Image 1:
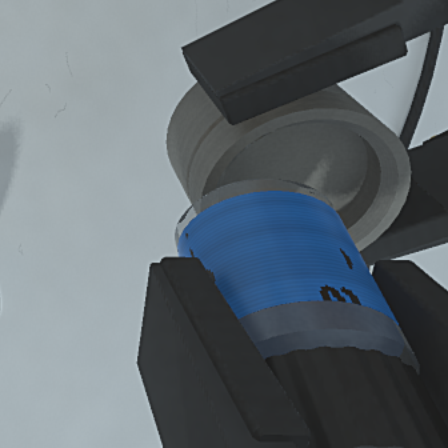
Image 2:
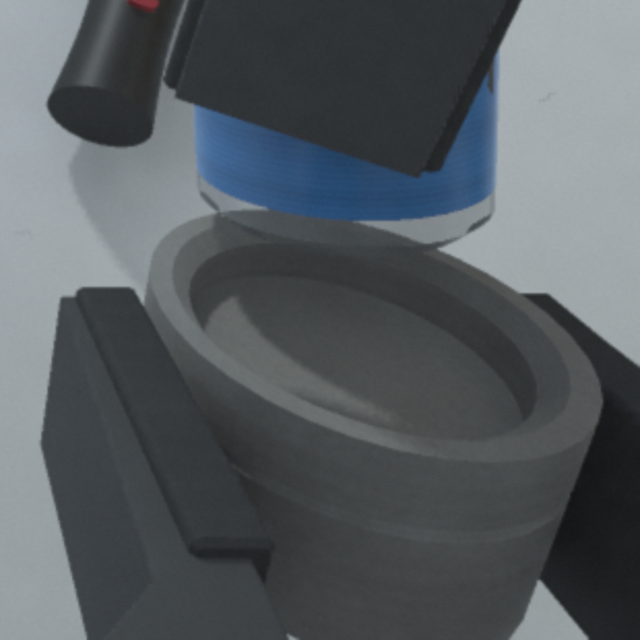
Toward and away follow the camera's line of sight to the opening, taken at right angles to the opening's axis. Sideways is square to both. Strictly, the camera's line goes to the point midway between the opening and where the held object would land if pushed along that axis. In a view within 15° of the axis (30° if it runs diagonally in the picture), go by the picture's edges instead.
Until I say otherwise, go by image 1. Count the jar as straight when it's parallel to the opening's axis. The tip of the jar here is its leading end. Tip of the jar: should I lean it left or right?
Left.
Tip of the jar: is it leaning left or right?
Right.
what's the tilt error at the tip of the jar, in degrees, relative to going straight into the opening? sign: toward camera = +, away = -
+7°
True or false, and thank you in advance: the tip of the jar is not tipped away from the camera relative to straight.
True
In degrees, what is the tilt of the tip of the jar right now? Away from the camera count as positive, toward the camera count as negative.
-7°
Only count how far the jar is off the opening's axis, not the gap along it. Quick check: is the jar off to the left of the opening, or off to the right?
It's off to the left.
